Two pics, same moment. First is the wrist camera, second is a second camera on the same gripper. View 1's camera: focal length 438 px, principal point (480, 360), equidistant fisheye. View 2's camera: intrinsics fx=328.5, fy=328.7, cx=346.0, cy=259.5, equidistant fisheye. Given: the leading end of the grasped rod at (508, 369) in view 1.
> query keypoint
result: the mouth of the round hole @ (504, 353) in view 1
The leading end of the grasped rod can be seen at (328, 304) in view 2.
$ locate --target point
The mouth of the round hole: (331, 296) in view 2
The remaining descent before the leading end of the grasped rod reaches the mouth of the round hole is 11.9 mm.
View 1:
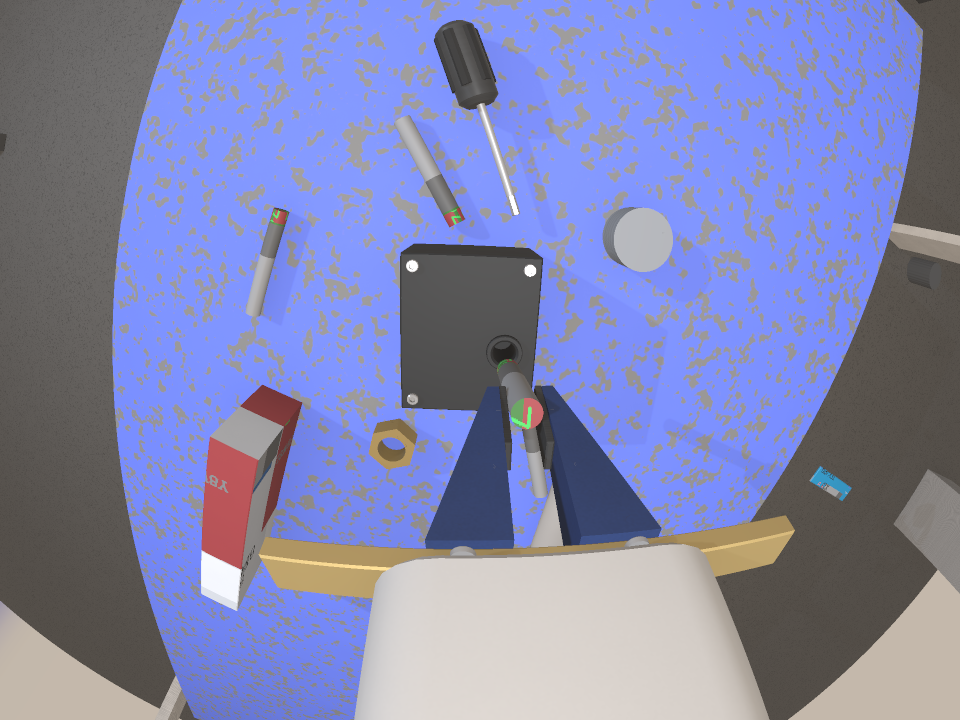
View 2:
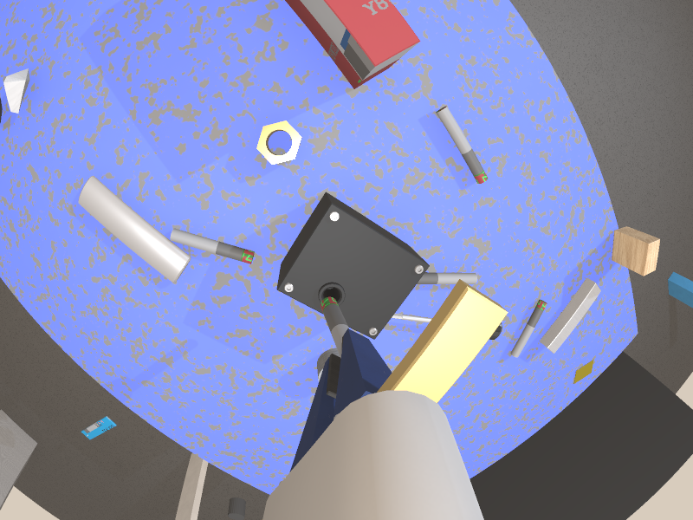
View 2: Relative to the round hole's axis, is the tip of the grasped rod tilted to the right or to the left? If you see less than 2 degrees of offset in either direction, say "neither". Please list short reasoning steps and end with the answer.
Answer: Tip at (328, 304)
20 mm back along its center line: (337, 324)
If it were straight, that would be at (331, 321)
The difference has a component of 4.9 px to the right
At about 1.96 px/mm, that's 4.9 / 1.96 = 2.5 mm
Its tail end leans asin(2.5 / 20) = 7° that way, so its tip points to the left
Answer: left

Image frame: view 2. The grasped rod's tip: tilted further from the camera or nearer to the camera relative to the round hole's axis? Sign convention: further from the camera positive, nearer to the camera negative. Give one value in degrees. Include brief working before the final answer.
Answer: If it were straight, the grasped rod would be seen about 27° from end-on
It's seen about 34° from end-on
Its tail end leans 34 - 27 = 7° further from the camera, so its tip points nearer to the camera
Answer: -7

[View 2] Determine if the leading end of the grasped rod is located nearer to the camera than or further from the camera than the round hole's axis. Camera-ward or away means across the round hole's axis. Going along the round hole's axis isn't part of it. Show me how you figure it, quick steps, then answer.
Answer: View 2: tip at (328, 304), round hole at (331, 296)
View 1: tip at (508, 369), round hole at (504, 353)
Let g be the gap along the axis, d the offset away from view 2's camera, and s the offset to the right in view 2
s ≈ -2.7 mm
In view 2 it looks 4.0 mm out along the axis: 0.44 g + 0.9 d + 0.01 s = 4.0
In view 1 it looks 6.9 mm out along the axis: 0.34 g - 0.42 d - 0.84 s = 6.9
Solving: g = 11.9 mm, d = -1.4 mm
Answer: nearer
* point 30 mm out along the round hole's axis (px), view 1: (510, 379)
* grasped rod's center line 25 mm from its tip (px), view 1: (514, 383)
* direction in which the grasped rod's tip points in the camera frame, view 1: [-0.02, -0.18, 0.98]
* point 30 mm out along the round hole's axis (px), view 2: (337, 321)
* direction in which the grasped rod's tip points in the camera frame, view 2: [-0.27, -0.41, 0.87]
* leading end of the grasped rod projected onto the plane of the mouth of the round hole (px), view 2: (327, 295)
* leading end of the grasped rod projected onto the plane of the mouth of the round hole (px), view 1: (505, 360)
